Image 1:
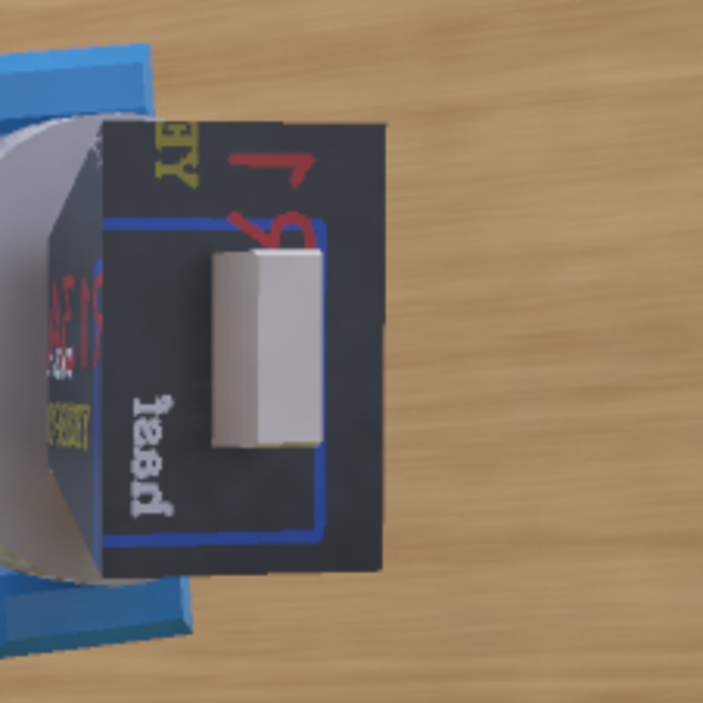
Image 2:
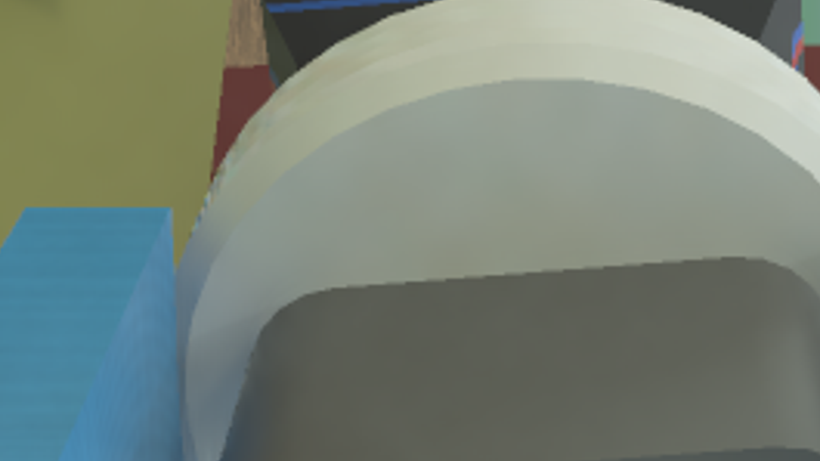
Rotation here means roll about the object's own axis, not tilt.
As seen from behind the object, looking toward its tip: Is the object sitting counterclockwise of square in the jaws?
yes
